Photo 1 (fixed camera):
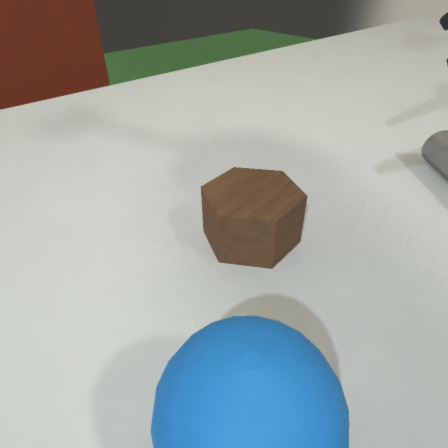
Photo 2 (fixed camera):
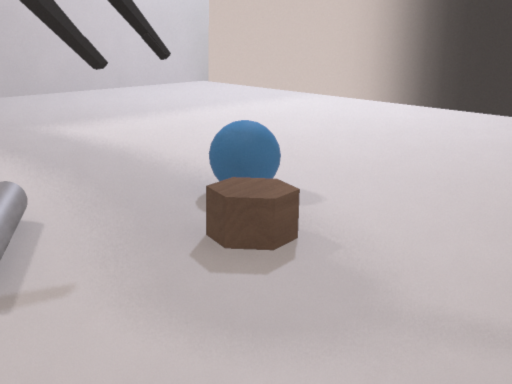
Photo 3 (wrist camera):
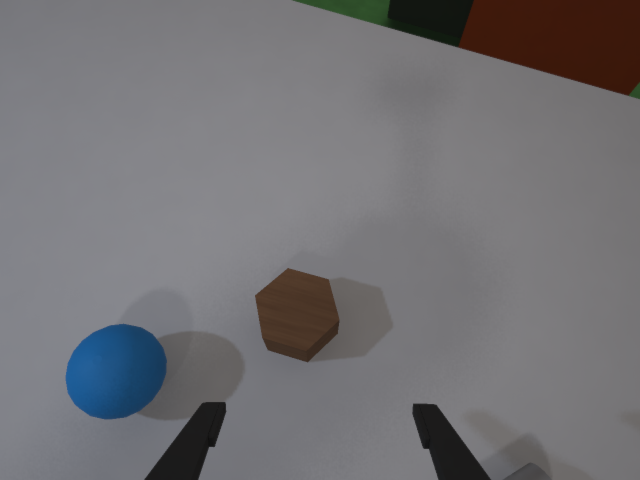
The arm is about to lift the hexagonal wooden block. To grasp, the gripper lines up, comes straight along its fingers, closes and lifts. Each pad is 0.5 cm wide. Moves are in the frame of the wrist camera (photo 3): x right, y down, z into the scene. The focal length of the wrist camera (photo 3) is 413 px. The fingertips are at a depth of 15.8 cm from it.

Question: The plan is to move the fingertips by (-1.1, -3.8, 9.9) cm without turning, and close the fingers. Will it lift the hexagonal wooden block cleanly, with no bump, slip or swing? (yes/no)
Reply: no

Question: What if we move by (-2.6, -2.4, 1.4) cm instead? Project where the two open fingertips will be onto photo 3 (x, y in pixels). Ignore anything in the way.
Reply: (170, 334) and (341, 335)

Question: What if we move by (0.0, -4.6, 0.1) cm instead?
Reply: (226, 285) and (411, 286)
